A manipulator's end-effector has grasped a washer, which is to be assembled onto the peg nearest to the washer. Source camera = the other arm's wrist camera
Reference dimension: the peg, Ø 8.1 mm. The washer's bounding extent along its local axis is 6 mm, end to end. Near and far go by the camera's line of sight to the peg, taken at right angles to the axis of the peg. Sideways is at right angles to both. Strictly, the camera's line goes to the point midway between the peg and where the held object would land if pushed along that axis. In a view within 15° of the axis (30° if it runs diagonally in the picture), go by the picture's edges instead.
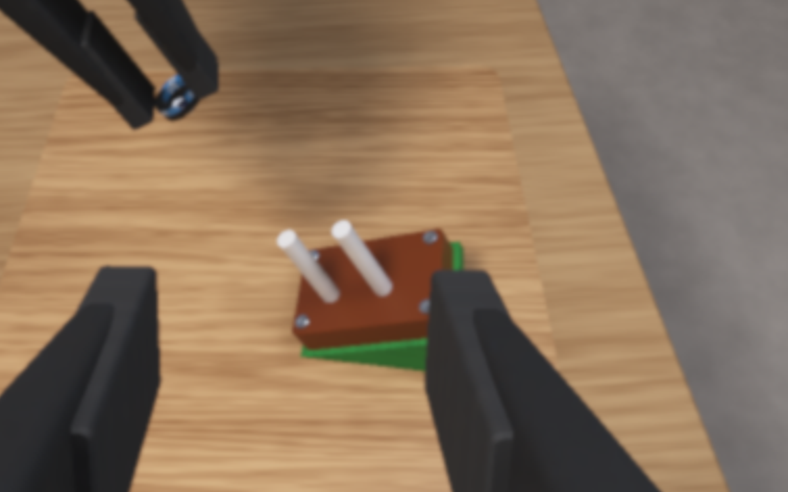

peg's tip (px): (286, 238)
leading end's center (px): (184, 102)
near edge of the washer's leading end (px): (192, 111)
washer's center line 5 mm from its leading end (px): (175, 93)
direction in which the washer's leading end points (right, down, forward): [0.56, 0.59, 0.58]
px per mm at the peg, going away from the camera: 1.6
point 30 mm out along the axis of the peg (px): (251, 195)
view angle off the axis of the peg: 47 deg
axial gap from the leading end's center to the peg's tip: 83 mm
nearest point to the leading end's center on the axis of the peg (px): (179, 104)
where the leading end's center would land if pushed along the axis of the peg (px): (291, 236)

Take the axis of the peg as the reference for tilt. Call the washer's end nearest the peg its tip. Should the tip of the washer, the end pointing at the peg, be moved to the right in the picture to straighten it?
No

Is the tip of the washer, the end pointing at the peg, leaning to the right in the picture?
Yes
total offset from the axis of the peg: 2 mm
